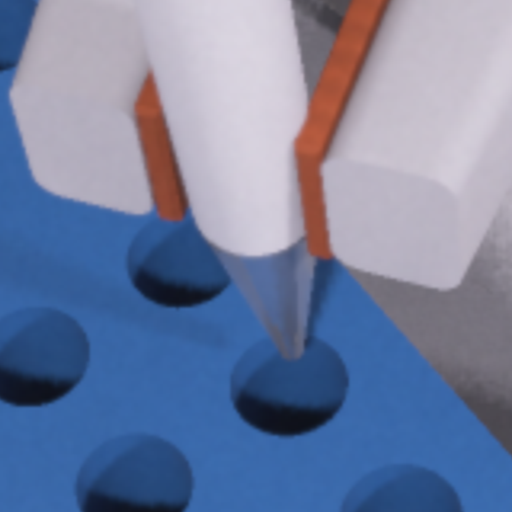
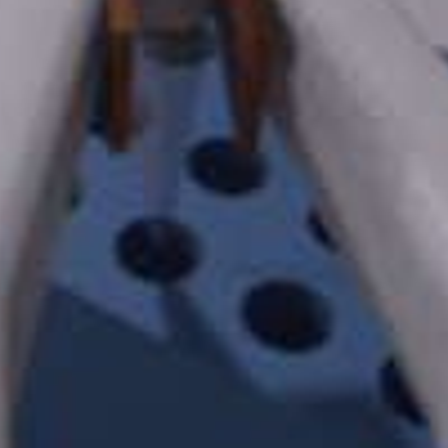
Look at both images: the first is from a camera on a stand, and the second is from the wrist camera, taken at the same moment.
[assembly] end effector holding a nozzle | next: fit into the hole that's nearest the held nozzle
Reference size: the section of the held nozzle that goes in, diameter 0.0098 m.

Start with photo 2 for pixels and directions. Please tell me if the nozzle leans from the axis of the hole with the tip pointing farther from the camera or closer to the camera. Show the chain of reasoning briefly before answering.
Tip at (160, 238)
20 mm back along its center line: (163, 90)
If it were straight, that would be at (170, 103)
The difference has a component of 13.6 px farther from the camera
At about 6.38 px/mm, that's 13.6 / 6.38 = 2.1 mm
Its tail end leans asin(2.1 / 20) = 6° that way, so its tip points closer to the camera
Answer: closer
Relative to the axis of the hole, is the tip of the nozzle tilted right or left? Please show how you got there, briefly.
Tip at (160, 238)
20 mm back along its center line: (163, 90)
If it were straight, that would be at (170, 103)
The difference has a component of 7.4 px left
At about 9.45 px/mm, that's 7.4 / 9.45 = 0.8 mm
Its tail end leans asin(0.8 / 20) = 2° that way, so its tip points right
Answer: right
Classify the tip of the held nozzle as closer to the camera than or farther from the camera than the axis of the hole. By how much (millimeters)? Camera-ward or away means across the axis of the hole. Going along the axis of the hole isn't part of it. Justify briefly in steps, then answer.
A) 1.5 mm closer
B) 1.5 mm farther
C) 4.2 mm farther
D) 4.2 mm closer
Photo 2: tip at (160, 238), hole at (158, 249)
Photo 1: tip at (291, 350), hole at (288, 384)
Let g be the gap along the axis, d the offset away from photo 2's camera, and s the offset to the right in photo 2
s ≈ 0.2 mm
In photo 2 it looks 1.3 mm out along the axis: 0.68 g + 0.73 d = 1.3
In photo 1 it looks 2.9 mm out along the axis: 0.48 g - 0.72 d + 0.5 s = 2.9
Solving: g = 3.5 mm, d = -1.5 mm
Answer: A
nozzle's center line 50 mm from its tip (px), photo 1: (229, 77)
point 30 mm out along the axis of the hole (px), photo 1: (259, 202)
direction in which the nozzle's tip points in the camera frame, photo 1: [0.23, 0.33, 0.91]
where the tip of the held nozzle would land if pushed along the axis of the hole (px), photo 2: (159, 259)
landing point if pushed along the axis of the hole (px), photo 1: (294, 369)
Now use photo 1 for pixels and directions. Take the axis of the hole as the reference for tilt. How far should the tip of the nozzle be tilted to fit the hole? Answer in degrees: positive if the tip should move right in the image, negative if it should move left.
-2°
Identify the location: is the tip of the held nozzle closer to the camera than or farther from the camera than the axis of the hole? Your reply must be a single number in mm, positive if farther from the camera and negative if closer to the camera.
1.4
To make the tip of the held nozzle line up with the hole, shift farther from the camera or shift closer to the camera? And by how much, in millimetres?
closer, 1.4 mm
